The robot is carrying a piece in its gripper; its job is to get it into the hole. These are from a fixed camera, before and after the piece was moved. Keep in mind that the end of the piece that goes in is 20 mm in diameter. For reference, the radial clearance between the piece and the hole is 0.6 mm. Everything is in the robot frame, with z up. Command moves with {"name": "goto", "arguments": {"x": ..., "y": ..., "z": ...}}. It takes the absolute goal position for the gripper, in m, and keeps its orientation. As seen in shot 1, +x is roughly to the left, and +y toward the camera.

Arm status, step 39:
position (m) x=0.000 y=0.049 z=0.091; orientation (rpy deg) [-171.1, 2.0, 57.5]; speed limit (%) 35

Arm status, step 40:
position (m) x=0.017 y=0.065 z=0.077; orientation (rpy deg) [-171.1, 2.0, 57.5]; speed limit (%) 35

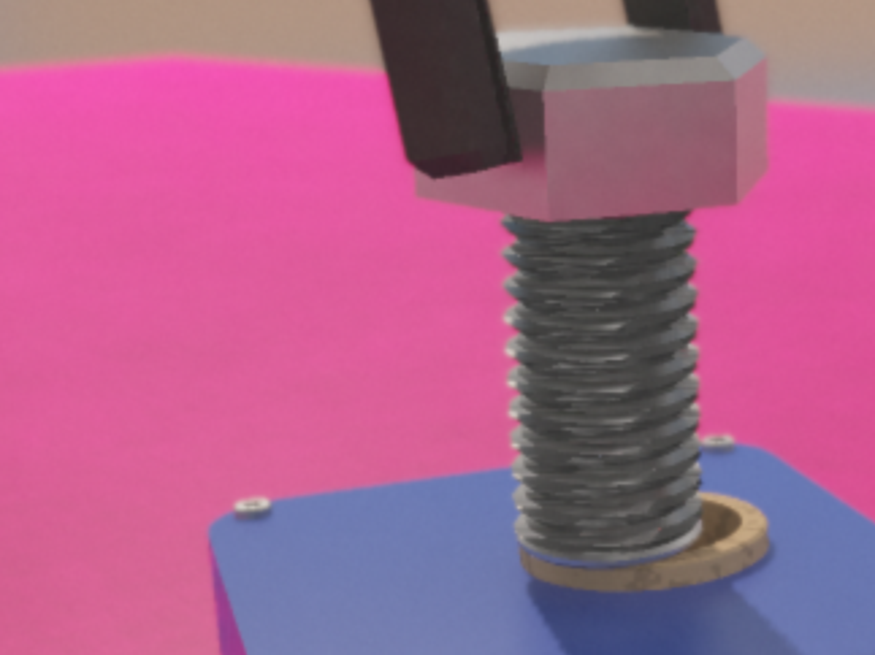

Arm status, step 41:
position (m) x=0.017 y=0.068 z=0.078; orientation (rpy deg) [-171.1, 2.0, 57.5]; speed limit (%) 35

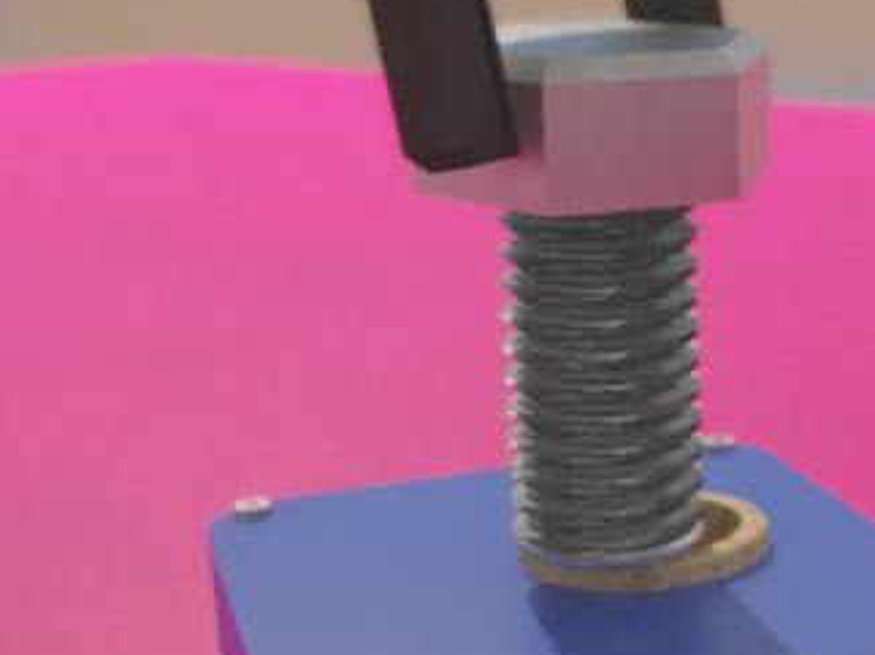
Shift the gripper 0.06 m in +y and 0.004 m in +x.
{"name": "goto", "arguments": {"x": 0.021, "y": 0.128, "z": 0.078}}
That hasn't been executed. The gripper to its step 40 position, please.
{"name": "goto", "arguments": {"x": 0.017, "y": 0.065, "z": 0.077}}
